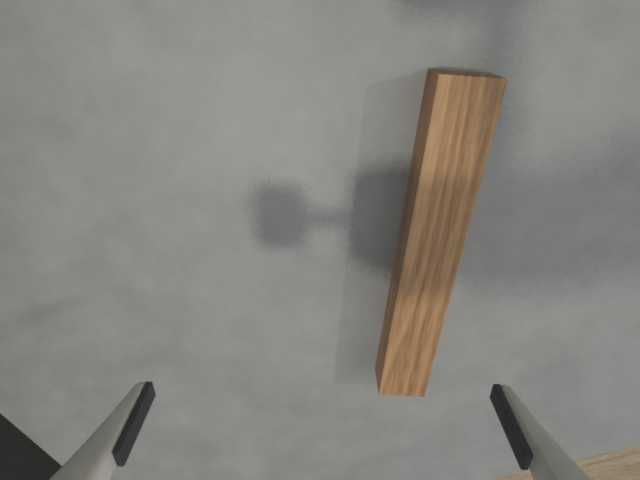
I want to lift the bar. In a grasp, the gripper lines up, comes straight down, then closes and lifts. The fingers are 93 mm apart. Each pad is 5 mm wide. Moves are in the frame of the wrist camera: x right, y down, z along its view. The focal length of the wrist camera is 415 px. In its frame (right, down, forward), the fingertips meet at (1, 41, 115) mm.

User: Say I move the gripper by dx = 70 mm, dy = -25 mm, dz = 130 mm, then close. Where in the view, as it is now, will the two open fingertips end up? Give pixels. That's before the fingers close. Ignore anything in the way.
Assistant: (360, 266) and (518, 267)

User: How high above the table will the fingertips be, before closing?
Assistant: 8 mm

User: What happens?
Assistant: It's held firmly, and lifts cleanly.

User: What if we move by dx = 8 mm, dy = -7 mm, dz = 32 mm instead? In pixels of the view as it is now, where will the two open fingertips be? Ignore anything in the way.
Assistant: (212, 335) and (475, 337)

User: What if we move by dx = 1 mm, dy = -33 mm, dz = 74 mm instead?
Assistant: (222, 258) and (426, 259)

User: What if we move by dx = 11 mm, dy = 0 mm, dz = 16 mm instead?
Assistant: (211, 369) and (506, 371)

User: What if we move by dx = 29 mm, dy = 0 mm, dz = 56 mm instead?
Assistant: (278, 339) and (504, 340)

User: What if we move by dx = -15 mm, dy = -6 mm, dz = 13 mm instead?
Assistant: (122, 353) and (425, 355)

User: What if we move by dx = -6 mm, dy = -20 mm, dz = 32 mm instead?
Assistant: (172, 299) and (435, 301)

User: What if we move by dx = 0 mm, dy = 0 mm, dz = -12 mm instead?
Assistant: (134, 405) and (511, 407)

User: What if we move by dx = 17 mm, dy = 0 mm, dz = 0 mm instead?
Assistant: (217, 387) and (553, 389)
